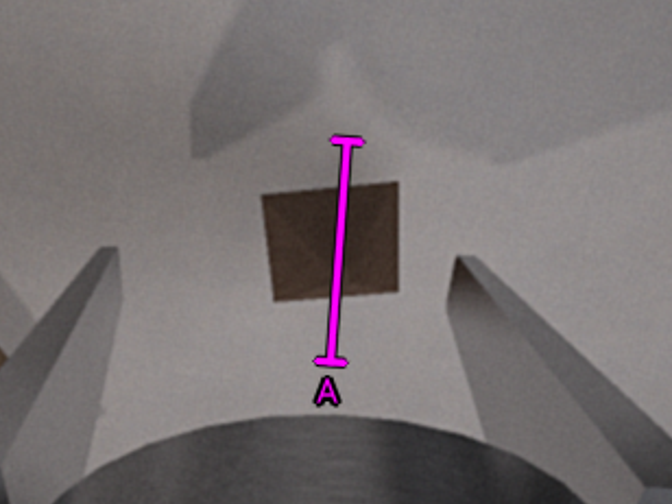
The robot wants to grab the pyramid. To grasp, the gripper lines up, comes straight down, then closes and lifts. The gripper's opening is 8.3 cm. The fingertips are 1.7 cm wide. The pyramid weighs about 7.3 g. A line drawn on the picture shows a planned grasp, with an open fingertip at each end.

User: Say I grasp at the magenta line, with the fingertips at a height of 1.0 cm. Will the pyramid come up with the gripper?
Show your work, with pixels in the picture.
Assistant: Open fingertips: (347, 141) and (330, 361)
Way in: clear.
The fingers overlap it by 0.7 cm from their tips.
They meet a corner or a slope.
That's too steep for friction to hold.
Answer: No
